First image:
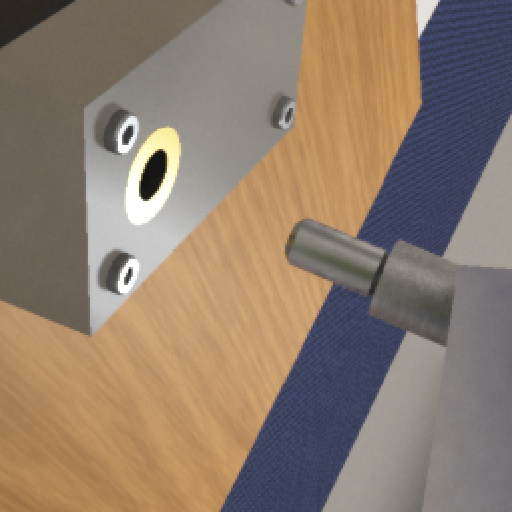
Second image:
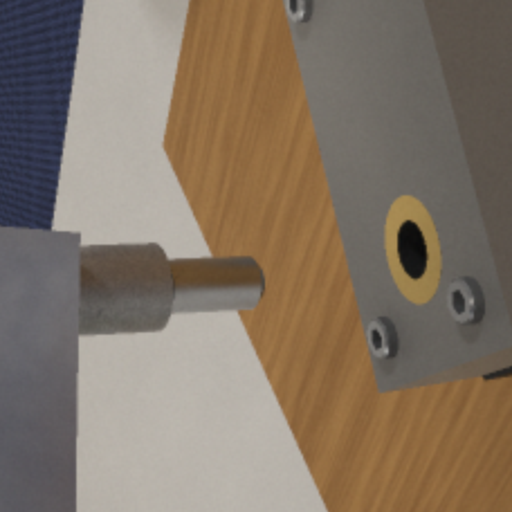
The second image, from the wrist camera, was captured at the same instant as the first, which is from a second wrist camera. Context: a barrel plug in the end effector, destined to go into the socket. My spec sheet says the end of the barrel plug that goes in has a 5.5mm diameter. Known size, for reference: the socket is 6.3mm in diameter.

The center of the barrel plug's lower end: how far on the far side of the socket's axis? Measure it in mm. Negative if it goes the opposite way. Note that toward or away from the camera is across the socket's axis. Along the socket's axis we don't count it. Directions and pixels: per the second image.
-0.7

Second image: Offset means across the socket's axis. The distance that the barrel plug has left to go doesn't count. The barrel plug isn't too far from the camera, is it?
No, it isn't.

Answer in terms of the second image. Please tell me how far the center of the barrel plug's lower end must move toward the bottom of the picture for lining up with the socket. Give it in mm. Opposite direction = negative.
-1.0

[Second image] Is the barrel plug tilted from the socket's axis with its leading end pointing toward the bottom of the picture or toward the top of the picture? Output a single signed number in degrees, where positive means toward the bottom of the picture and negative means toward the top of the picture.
5

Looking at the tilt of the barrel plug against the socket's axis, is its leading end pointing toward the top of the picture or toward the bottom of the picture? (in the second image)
Down

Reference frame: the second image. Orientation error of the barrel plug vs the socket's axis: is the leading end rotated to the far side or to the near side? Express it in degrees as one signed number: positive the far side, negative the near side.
6
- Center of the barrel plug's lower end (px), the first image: [291, 237]
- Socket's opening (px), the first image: [153, 175]
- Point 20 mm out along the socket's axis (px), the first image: [315, 236]
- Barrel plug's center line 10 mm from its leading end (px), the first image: [375, 273]
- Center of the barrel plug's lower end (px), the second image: [256, 282]
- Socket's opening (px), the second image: [412, 249]
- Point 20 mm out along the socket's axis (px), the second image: [231, 276]
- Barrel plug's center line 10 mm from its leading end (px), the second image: [164, 286]
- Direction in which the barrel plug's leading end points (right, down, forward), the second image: [0.97, -0.04, 0.25]
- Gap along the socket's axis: 17.7 mm
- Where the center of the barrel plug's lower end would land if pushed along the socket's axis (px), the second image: [416, 258]
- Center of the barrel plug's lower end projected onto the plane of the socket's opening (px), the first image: [148, 183]

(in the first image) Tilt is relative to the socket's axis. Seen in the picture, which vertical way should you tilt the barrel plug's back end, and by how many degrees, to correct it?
Up, 2°

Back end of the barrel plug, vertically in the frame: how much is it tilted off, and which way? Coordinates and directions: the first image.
2°, down
